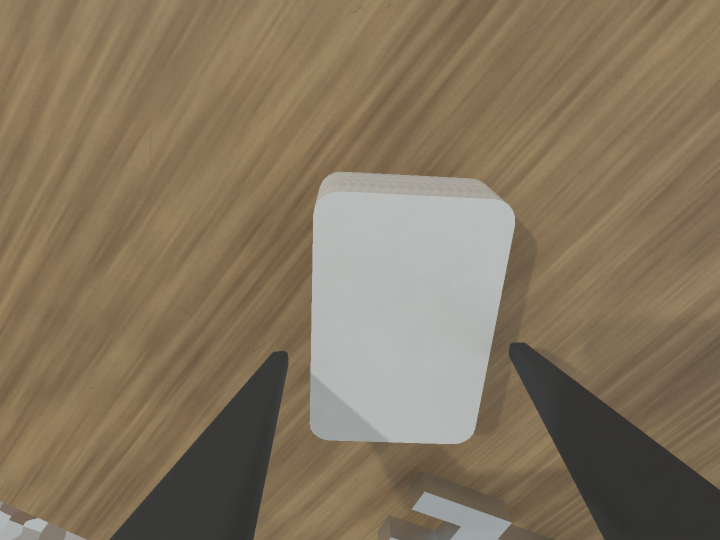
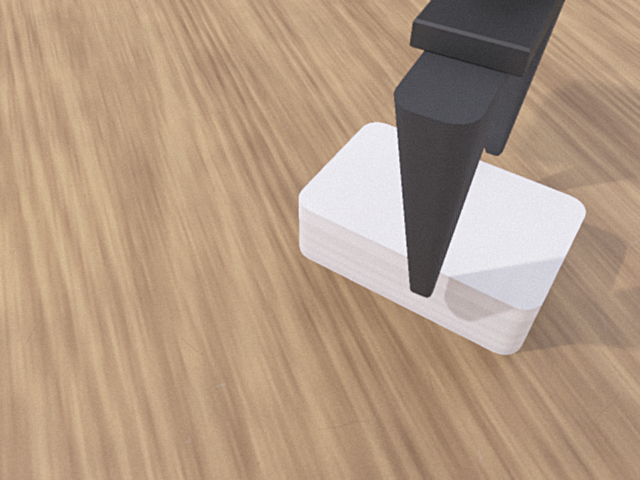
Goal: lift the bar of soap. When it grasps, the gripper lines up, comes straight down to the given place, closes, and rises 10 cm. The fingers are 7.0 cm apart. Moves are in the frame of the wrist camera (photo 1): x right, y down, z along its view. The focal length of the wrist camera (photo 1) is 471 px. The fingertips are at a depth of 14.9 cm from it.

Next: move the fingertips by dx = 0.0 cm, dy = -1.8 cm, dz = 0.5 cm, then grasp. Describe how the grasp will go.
It's held firmly, and lifts cleanly.

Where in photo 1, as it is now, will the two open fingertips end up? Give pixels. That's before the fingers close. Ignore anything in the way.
[290, 299] and [504, 291]

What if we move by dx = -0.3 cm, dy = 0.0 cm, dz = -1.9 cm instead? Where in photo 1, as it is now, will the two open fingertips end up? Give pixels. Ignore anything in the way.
[266, 370] and [519, 361]
